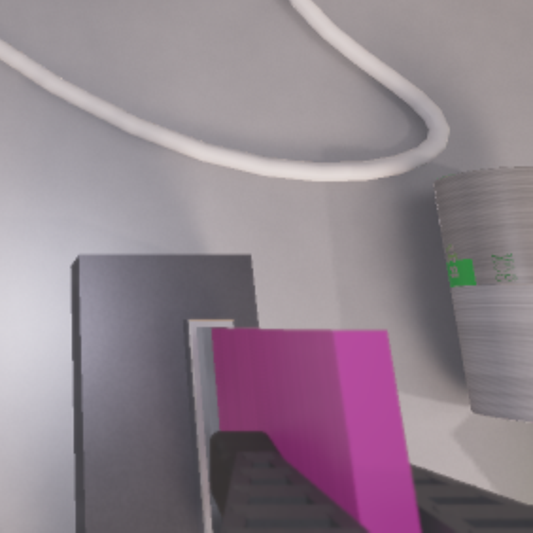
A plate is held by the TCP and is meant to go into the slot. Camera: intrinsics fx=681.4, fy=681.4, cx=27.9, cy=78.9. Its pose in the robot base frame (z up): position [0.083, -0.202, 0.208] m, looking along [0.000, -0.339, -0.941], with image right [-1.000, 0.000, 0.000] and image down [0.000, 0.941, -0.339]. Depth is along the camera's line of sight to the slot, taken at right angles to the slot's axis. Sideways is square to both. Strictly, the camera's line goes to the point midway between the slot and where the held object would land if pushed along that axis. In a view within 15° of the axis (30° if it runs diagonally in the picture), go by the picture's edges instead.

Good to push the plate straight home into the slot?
Yes. It's lined up and straight, so guide it straight in.
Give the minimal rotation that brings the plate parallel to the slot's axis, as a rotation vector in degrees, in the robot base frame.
[0, 0, 0]
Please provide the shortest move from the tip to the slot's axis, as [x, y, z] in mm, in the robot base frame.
[0.0, 0.0, 0.0]
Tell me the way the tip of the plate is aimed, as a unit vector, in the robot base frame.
[0.00, 0.00, -1.00]
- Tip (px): [237, 434]
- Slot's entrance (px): [220, 425]
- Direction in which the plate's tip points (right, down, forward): [0.00, 0.34, 0.94]
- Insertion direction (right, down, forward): [0.00, 0.34, 0.94]
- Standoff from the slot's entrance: 12.5 mm
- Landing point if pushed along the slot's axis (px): [220, 425]
